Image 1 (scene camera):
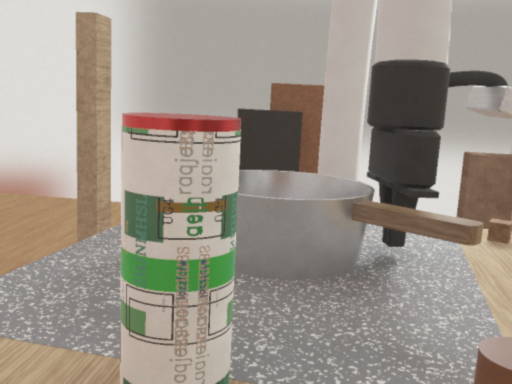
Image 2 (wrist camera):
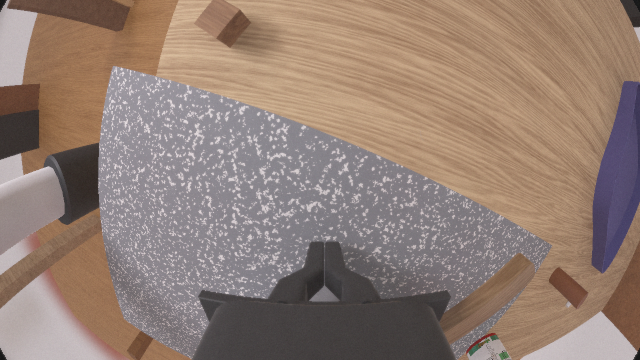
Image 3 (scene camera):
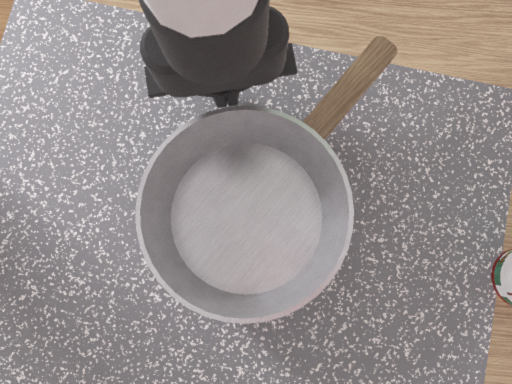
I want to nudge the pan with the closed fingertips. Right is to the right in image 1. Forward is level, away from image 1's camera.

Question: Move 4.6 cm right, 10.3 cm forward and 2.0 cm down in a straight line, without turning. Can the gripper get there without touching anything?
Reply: No
